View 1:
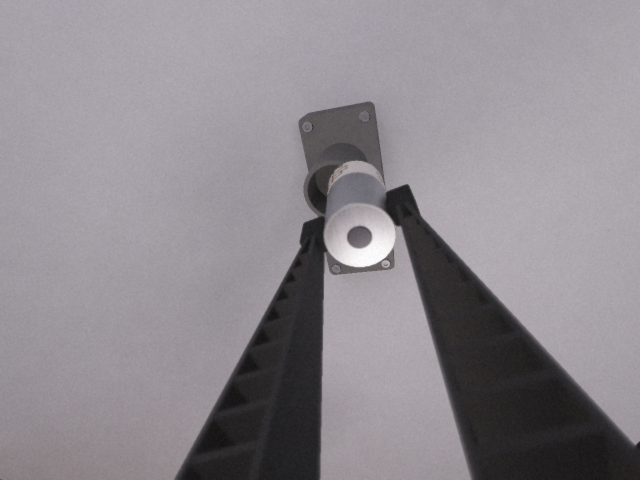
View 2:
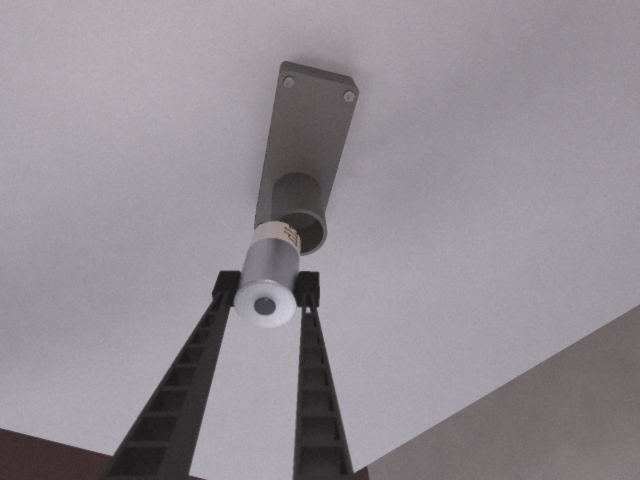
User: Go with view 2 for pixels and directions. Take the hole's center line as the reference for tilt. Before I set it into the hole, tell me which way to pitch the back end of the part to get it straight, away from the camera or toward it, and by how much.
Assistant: Away from the camera by 5°
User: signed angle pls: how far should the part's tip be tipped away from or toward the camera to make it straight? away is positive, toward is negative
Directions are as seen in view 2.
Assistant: -5°
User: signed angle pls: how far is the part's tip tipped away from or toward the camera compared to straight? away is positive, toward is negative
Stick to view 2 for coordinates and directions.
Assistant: +5°
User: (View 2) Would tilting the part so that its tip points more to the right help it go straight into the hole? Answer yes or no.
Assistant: no
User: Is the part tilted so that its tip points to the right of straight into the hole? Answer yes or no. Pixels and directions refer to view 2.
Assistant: yes
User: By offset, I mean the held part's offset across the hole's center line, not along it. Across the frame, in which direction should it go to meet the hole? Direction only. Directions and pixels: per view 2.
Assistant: right
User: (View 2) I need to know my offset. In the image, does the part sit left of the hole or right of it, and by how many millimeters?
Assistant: Left of it, 12.1 mm
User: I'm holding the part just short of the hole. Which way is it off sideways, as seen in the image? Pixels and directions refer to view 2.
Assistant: Left.
